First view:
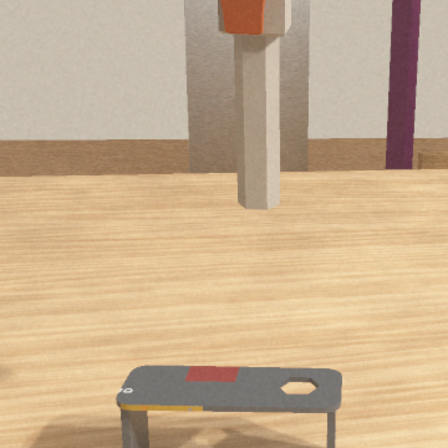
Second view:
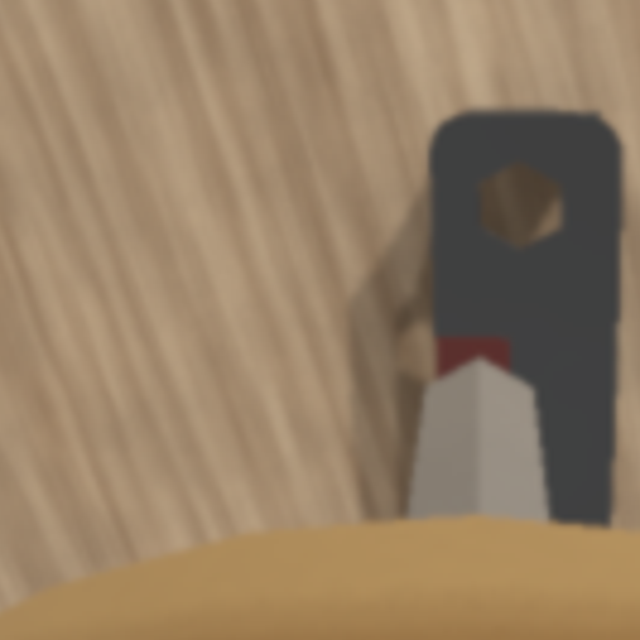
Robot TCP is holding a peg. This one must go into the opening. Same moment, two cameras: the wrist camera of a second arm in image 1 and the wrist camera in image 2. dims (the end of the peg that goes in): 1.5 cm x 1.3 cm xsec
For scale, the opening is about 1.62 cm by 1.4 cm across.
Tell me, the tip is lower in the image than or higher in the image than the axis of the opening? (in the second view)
lower
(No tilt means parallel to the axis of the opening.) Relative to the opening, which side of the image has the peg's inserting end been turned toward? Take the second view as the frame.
Left
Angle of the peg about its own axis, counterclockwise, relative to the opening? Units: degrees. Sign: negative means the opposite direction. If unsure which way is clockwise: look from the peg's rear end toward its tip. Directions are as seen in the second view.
-1
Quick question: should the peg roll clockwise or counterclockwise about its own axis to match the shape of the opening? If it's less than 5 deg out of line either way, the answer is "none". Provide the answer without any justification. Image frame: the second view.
none
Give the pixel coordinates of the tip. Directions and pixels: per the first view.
(258, 203)
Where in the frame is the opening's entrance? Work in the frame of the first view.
(298, 385)
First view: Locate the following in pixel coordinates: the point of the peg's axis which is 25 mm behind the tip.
(257, 135)
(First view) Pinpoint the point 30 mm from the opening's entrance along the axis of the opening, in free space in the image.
(299, 313)
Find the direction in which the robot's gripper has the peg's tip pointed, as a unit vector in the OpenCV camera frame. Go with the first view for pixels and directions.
[-0.06, 0.92, 0.40]
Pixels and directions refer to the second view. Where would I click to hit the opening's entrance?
(519, 206)
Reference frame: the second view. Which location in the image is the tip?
(479, 415)
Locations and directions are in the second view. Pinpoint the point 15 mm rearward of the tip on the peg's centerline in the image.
(478, 459)
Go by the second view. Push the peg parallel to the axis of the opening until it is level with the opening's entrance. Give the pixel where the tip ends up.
(516, 286)
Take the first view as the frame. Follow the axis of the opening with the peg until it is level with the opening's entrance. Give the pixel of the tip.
(260, 384)
